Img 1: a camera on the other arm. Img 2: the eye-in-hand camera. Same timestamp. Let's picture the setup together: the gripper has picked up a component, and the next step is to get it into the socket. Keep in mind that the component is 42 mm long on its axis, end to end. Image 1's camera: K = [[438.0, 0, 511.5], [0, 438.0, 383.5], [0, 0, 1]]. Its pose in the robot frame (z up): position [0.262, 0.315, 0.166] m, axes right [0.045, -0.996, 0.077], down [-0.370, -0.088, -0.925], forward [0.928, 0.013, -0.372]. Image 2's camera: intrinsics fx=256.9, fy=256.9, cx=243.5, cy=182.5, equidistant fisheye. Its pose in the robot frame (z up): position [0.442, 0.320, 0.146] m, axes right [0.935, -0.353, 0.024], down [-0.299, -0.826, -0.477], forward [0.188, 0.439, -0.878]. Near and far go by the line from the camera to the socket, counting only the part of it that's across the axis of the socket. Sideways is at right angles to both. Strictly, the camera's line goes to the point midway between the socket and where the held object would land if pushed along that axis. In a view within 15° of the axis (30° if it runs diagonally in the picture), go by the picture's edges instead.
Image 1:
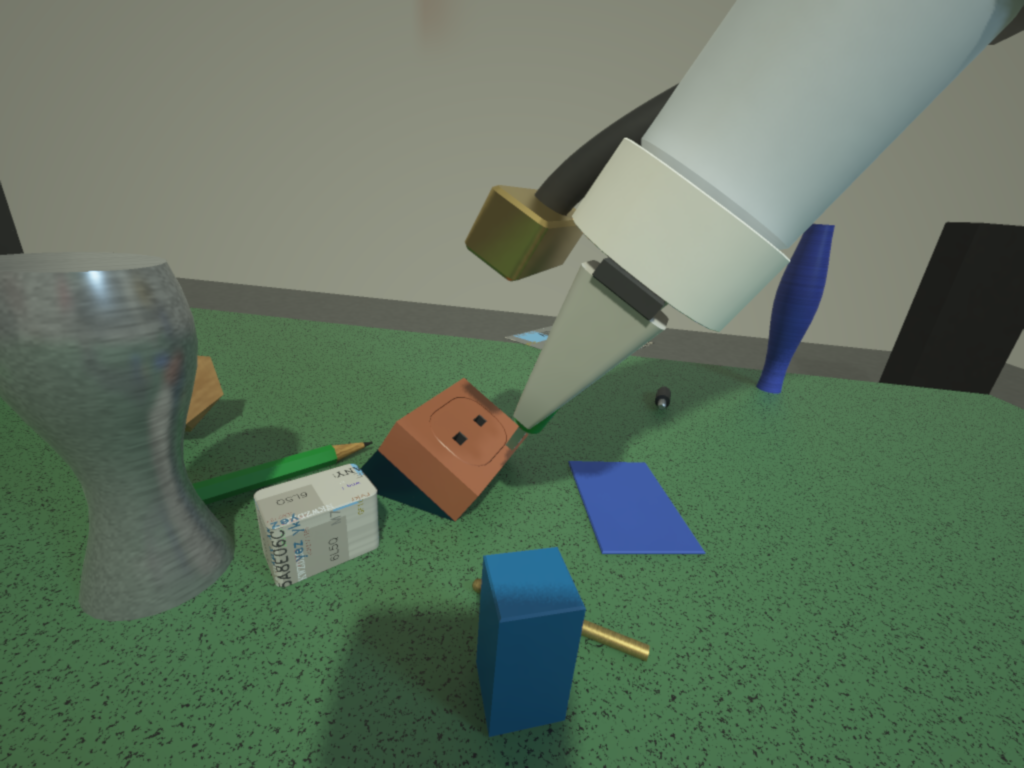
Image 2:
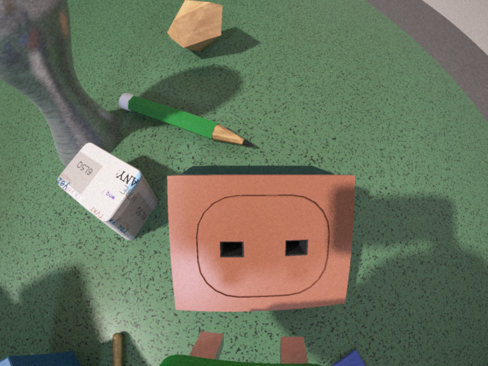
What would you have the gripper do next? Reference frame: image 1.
Swing the component's back end 3.9° right and 8.1° away from the camera, pivoting on its leading end. Move the component 20.2 mm left and 6.6 mm away from the camera. Then guide it straight in.

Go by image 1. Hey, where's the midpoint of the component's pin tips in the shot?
x=522, y=432

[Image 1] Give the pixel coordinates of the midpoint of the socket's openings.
x=470, y=429

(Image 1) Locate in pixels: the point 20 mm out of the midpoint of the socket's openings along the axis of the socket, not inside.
x=491, y=402

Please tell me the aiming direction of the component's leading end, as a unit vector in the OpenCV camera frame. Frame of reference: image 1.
[-0.44, 0.67, 0.60]

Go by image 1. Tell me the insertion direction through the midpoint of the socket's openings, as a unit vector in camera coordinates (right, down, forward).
[-0.54, 0.68, 0.49]

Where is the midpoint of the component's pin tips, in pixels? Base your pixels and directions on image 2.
x=251, y=340

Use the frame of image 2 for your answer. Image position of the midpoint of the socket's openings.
x=264, y=249

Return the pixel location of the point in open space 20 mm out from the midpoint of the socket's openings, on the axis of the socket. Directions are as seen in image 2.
x=273, y=271

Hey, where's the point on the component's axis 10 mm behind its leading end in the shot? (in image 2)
x=248, y=361

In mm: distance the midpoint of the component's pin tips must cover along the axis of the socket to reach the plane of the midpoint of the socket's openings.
22.7 mm

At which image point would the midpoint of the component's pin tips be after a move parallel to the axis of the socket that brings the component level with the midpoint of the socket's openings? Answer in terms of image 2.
x=248, y=302

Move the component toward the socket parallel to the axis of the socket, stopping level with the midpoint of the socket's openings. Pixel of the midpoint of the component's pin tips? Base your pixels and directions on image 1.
x=496, y=461

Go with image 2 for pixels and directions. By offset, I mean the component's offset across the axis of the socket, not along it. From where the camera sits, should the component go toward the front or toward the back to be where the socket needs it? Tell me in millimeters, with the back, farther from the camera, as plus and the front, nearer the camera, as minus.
-19.2 mm

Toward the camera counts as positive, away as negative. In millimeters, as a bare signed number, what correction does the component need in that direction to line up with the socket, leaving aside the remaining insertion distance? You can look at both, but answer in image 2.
19.2
